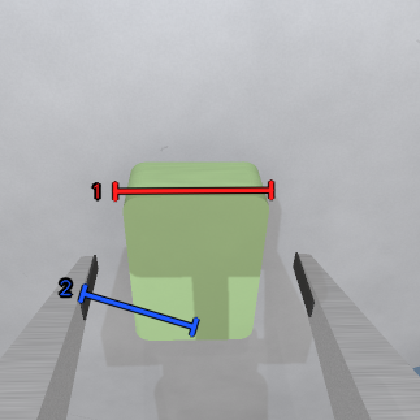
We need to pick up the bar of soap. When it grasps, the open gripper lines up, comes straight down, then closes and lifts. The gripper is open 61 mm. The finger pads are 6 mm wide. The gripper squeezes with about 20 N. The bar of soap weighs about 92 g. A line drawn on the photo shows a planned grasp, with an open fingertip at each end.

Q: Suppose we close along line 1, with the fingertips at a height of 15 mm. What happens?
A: It's held firmly, and lifts cleanly.
